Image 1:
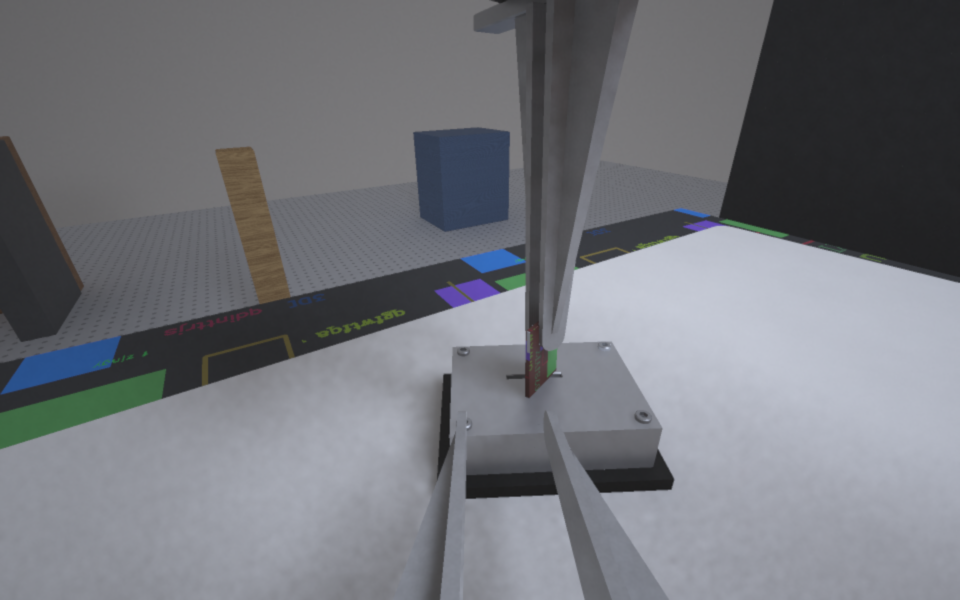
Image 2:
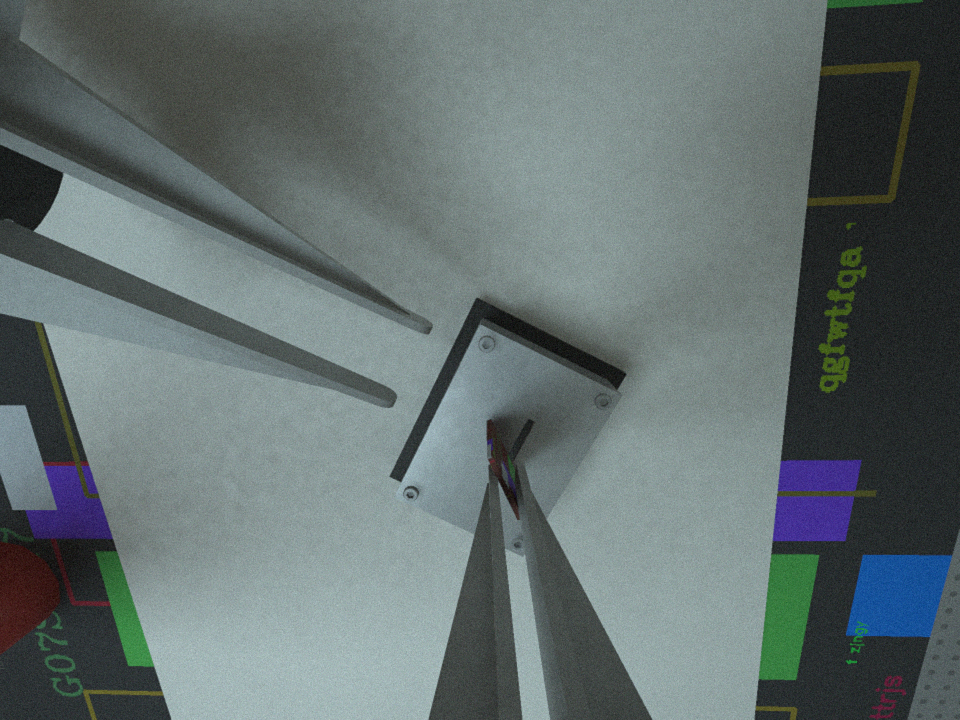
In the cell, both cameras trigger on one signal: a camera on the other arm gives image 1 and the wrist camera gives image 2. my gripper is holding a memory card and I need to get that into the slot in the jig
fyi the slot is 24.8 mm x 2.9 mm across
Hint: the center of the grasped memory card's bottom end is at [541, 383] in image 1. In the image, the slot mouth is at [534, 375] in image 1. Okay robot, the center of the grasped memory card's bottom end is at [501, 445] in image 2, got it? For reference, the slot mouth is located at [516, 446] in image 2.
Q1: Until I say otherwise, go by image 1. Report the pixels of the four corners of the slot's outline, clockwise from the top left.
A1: [506, 374], [560, 372], [562, 376], [507, 378]
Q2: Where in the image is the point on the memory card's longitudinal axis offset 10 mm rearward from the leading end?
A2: [541, 364]
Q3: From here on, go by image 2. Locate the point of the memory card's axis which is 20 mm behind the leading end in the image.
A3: [503, 470]
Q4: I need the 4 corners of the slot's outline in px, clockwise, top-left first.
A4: [528, 419], [534, 422], [505, 473], [499, 470]
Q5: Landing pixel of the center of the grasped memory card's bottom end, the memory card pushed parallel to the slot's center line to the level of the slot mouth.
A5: [501, 445]
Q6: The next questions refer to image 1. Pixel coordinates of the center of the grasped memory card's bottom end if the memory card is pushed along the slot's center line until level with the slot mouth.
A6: [541, 383]
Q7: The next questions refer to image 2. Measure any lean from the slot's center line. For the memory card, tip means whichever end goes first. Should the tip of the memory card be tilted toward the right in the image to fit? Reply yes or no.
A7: yes
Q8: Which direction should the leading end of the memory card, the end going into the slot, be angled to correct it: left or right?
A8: right
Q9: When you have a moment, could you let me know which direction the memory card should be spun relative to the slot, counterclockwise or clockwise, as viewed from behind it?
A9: Clockwise
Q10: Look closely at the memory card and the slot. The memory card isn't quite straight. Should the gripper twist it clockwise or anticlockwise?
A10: clockwise
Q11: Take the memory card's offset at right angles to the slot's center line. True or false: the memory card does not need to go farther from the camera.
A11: False
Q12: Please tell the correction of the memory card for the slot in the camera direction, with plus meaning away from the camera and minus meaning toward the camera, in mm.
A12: +1.0 mm
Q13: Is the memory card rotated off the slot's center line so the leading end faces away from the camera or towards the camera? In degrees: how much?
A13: 0°
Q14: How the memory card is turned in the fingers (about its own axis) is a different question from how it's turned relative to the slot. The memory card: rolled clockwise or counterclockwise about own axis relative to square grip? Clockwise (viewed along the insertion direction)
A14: Counterclockwise
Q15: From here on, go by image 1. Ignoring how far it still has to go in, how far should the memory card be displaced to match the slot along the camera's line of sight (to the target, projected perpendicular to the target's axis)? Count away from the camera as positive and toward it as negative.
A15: +5.2 mm
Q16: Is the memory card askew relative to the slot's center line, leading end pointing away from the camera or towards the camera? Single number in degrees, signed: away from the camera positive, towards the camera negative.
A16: -1
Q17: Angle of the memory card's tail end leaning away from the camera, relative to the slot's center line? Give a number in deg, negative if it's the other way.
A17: +1
